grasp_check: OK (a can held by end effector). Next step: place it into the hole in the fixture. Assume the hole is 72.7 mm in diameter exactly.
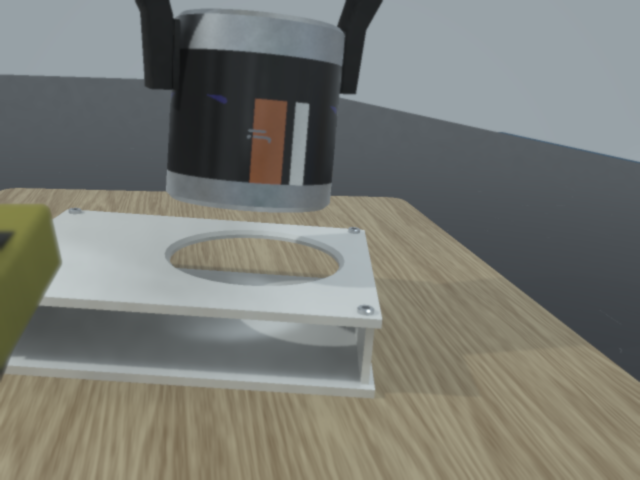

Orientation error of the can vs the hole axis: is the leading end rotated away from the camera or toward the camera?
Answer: Toward
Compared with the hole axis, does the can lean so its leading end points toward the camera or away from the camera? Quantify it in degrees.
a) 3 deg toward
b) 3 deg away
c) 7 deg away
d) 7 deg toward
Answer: d
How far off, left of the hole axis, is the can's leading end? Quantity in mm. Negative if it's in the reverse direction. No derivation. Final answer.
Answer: 4.0
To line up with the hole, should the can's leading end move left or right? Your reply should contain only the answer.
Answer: Right
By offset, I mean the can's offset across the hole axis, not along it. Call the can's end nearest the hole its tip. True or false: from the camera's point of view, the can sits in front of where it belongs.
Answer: True
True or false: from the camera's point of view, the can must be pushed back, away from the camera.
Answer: True
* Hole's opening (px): (255, 254)
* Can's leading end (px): (248, 200)
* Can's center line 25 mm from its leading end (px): (253, 138)
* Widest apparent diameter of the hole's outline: 170 px
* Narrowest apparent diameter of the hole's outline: 52 px
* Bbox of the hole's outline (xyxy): [169, 231, 339, 284]
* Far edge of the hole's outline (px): (256, 231)
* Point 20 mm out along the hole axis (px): (257, 209)
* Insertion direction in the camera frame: [-0.07, 0.96, 0.28]
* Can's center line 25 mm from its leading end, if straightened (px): (251, 139)
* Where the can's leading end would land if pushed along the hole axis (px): (246, 261)
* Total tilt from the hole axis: 7 deg
